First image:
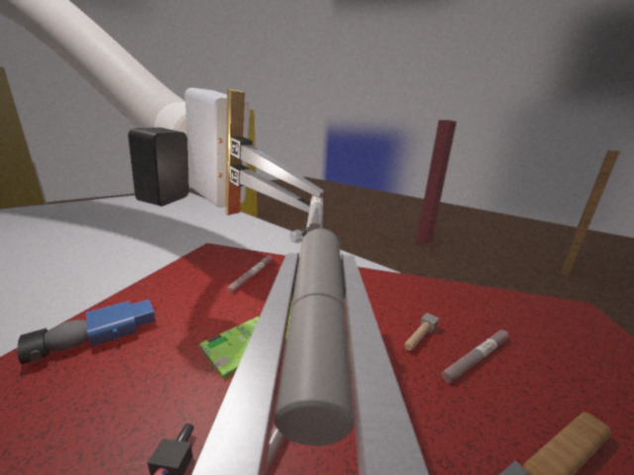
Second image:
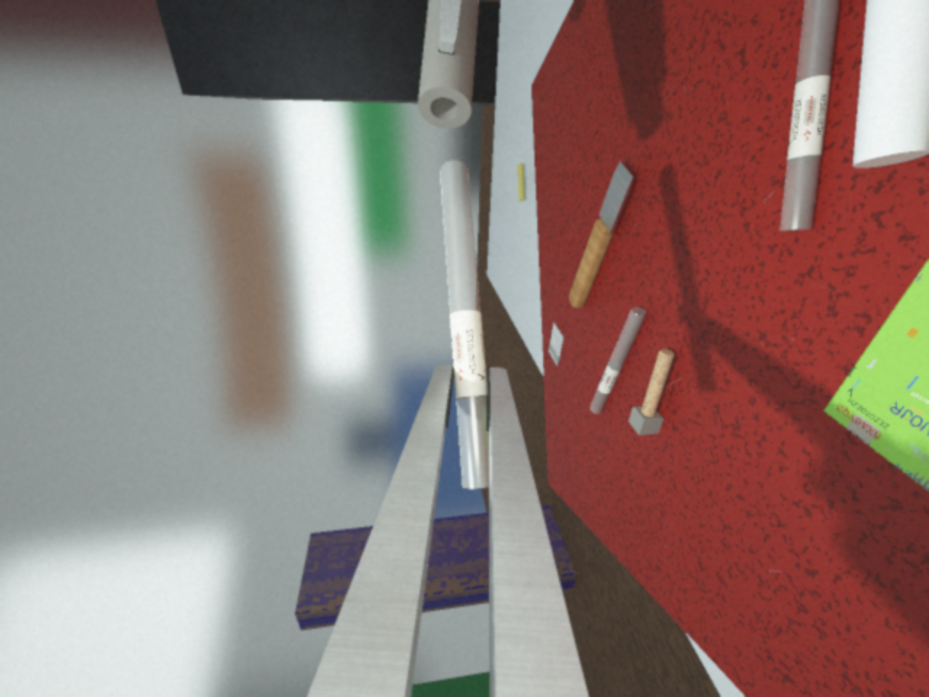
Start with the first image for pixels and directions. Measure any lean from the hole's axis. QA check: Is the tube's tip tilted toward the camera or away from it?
The tip is tilted 8° toward the camera.
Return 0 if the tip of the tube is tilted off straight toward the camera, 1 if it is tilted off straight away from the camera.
0
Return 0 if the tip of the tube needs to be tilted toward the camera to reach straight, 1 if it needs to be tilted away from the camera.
1
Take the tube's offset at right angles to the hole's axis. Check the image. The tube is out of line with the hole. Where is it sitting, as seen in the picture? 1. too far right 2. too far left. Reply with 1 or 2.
2
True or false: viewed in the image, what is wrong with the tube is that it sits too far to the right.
False
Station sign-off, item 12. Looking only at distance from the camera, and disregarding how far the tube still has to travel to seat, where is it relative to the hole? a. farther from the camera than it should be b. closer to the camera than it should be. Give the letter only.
a
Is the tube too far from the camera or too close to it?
Too far from the camera, by 4.5 mm.
